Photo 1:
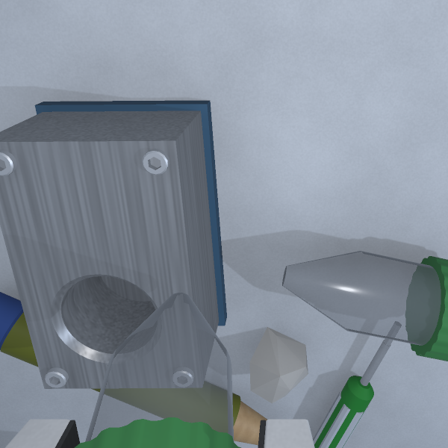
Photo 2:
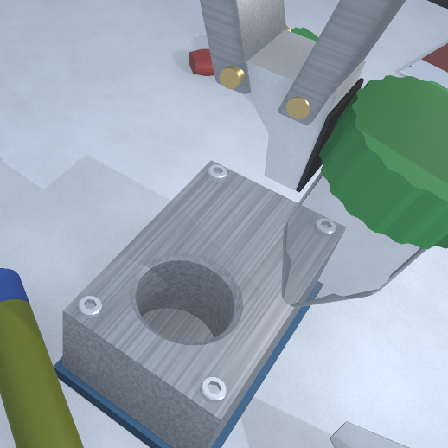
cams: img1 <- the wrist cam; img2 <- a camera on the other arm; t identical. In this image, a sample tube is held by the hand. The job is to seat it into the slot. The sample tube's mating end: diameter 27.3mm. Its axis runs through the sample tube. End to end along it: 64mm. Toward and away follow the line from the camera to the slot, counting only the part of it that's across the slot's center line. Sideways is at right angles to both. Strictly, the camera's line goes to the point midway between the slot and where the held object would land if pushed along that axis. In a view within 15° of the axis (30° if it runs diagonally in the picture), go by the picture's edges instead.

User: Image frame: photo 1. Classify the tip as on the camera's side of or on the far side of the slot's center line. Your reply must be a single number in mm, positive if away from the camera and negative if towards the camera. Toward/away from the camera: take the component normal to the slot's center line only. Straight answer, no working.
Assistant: -23.5

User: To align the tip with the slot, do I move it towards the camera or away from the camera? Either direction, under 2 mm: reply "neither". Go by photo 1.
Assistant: away

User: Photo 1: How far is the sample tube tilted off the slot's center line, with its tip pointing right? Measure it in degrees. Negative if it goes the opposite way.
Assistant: -8.7

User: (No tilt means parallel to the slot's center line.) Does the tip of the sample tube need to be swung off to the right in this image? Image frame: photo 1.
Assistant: Yes.
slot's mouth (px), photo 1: [106, 321]
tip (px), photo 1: [179, 302]
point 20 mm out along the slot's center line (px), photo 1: [76, 372]
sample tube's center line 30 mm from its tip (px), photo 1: [168, 392]
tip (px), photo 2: [293, 296]
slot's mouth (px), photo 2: [185, 295]
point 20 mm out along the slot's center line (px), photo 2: [197, 251]
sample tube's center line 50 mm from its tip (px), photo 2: [396, 181]
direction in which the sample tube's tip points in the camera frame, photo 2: [-0.16, 0.58, 0.80]
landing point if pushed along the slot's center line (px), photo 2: [284, 313]
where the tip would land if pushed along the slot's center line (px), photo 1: [186, 284]

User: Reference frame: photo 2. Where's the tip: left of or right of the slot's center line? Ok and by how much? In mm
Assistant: right, 27.6 mm

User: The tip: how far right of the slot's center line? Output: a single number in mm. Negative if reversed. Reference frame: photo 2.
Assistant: 27.6
